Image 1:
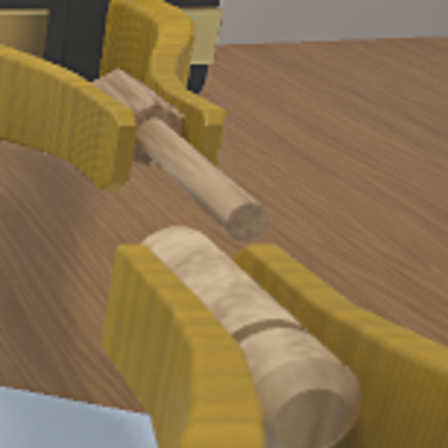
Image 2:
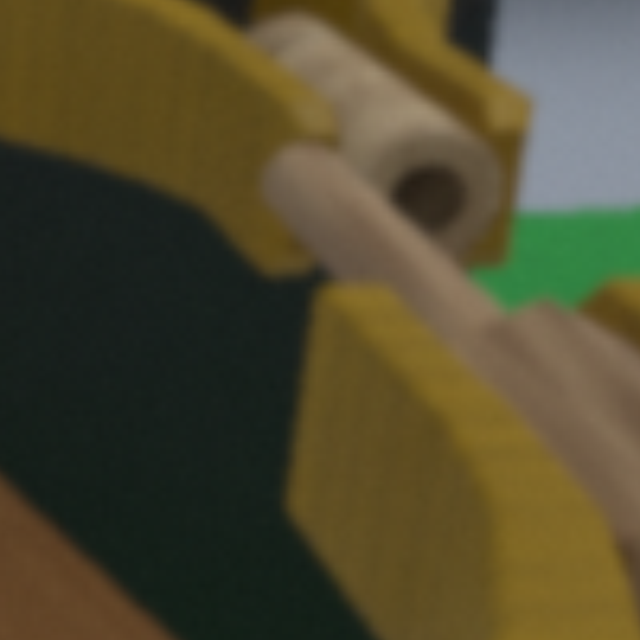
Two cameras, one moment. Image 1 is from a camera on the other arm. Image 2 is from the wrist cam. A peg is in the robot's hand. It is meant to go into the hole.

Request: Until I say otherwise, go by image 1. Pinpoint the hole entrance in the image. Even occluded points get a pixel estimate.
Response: (170, 265)

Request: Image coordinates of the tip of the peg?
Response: (247, 222)

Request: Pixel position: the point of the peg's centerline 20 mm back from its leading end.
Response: (192, 172)

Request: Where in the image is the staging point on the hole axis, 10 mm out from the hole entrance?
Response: (143, 236)

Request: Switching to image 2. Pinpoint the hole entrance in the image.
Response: (427, 200)

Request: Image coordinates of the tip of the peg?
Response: (302, 180)

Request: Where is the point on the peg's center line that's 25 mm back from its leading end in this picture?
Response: (426, 304)

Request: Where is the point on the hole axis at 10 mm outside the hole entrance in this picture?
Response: (482, 246)

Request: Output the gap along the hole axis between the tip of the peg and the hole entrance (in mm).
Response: 5.9

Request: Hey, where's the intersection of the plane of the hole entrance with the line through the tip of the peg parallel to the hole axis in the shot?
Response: (275, 155)

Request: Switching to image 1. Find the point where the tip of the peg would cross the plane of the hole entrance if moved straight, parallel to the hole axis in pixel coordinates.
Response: (268, 239)

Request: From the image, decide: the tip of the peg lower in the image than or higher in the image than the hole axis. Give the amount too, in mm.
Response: 3.4 mm higher

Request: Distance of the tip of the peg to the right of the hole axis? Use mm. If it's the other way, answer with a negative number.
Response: 10.2

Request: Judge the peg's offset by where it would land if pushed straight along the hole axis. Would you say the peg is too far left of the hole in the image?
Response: No

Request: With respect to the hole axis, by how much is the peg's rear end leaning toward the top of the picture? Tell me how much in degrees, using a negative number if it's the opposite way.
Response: 1

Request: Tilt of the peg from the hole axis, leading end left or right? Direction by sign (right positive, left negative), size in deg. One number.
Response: -1

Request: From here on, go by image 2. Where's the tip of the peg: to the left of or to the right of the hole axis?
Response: left

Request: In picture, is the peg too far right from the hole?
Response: No

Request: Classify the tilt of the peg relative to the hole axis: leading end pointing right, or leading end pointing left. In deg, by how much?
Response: 1 degree right
